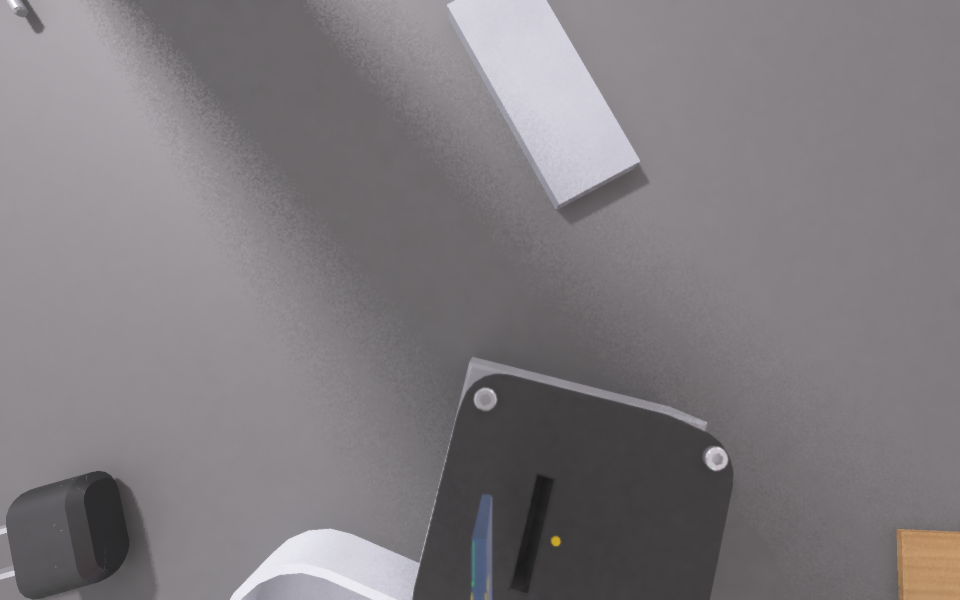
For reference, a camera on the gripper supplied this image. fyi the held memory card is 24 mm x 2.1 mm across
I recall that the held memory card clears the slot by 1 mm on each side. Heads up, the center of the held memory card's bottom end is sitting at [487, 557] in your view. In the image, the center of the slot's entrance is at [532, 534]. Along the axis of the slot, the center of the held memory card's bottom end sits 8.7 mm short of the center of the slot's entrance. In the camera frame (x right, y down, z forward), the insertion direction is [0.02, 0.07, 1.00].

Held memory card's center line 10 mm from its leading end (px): [485, 575]
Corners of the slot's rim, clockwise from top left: [537, 475], [554, 480], [528, 594], [510, 590]
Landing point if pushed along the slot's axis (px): [486, 536]
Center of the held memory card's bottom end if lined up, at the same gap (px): [537, 554]

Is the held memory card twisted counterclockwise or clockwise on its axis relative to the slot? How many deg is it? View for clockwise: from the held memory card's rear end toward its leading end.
14° counterclockwise

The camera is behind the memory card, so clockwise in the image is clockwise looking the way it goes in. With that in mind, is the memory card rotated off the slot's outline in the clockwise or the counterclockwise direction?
It's rotated off in the counterclockwise direction.

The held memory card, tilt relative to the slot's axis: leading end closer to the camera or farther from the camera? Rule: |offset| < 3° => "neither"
Farther

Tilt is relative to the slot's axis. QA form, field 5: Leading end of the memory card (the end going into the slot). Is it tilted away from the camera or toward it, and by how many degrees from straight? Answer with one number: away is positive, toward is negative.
11°
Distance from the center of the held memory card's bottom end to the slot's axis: 10.4 mm
